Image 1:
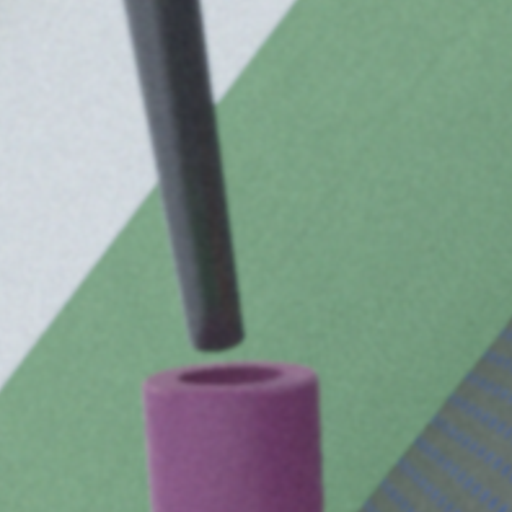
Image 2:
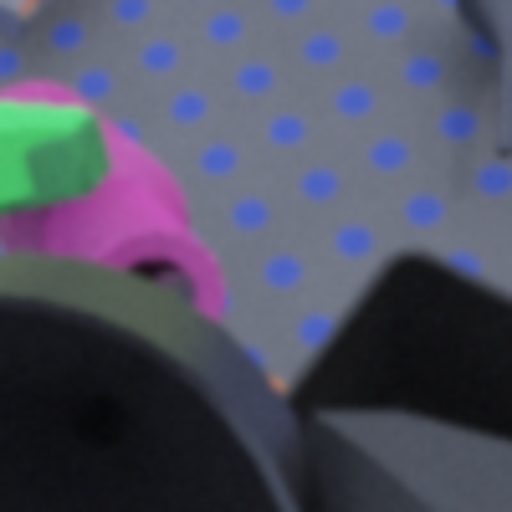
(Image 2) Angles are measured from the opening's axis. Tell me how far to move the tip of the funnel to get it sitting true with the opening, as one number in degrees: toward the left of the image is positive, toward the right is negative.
20°
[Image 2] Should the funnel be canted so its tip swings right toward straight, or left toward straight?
Left
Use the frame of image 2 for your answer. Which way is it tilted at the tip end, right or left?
right
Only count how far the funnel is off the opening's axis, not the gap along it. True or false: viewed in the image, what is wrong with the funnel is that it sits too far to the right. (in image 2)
True
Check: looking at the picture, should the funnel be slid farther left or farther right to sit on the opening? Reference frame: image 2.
Farther left
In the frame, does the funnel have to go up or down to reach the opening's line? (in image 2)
It has to go down in the frame.
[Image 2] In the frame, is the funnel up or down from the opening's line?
It's up from the line in the frame.
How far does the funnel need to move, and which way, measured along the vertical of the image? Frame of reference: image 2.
1.6 mm toward the bottom
